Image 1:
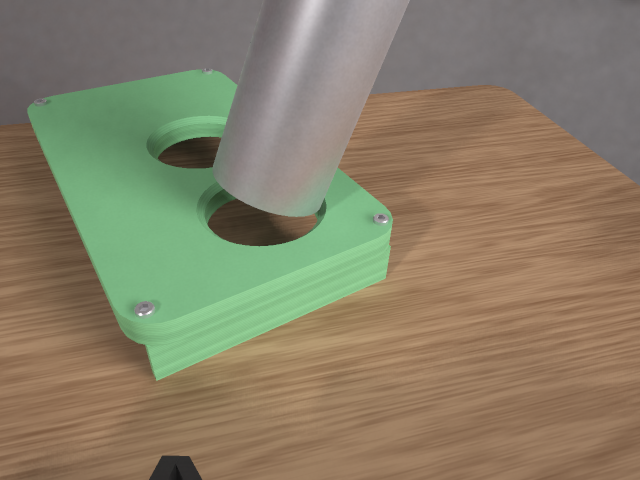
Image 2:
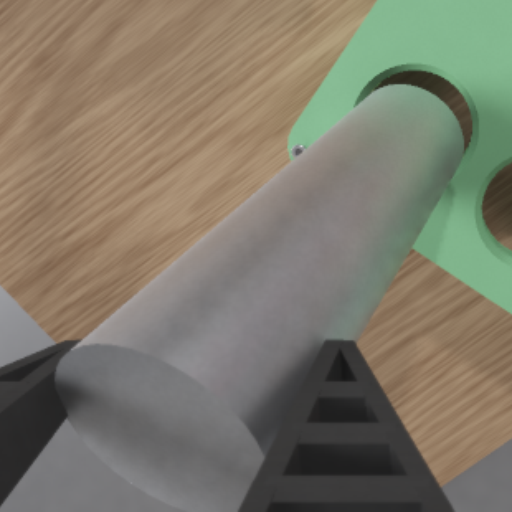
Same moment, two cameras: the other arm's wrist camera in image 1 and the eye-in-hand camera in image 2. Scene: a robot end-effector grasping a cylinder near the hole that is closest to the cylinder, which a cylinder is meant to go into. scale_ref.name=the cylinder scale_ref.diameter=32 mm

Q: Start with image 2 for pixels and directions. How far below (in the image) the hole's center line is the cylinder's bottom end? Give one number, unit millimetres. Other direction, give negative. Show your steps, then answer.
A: Tip at (408, 138), hole at (415, 127)
Gap along the axis ≈ 5.9 mm
Pushed straight in, it lands at (411, 134)
Its miss has a component of 6.6 px toward the bottom of the picture
Scale that way ≈ 3.44 px/mm
Offset = 6.6 / 3.44 = 1.9 mm
Answer: 1.9
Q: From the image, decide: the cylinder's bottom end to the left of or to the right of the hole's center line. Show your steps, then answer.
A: Tip at (408, 138), hole at (415, 127)
Gap along the axis ≈ 5.9 mm
Pushed straight in, it lands at (411, 134)
Its miss has a component of 4.1 px left
Scale that way ≈ 3.49 px/mm
Offset = 4.1 / 3.49 = 1.2 mm
Answer: Left
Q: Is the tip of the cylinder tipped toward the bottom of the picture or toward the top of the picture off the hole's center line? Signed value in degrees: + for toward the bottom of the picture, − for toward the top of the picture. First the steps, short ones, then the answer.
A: Tip at (408, 138)
50 mm back along its center line: (314, 251)
If it were straight, that would be at (372, 190)
The difference has a component of 67.8 px toward the bottom of the picture
At about 5.1 px/mm, that's 67.8 / 5.1 = 13.3 mm
Its back end leans asin(13.3 / 50) = 15° that way, so its tip points toward the top of the picture
Answer: -15
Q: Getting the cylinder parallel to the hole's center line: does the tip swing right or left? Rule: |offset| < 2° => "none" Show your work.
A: Tip at (408, 138)
50 mm back along its center line: (314, 251)
If it were straight, that would be at (372, 190)
The difference has a component of 65.6 px left
At about 5.31 px/mm, that's 65.6 / 5.31 = 12.4 mm
Its back end leans asin(12.4 / 50) = 14° that way, so its tip points right
Answer: Left
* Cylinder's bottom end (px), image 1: (268, 184)
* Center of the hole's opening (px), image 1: (262, 204)
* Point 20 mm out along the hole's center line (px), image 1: (259, 142)
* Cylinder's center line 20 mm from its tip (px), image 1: (292, 119)
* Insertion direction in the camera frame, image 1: [-0.04, 0.77, 0.63]
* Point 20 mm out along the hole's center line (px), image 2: (405, 141)
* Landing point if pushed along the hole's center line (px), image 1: (268, 202)
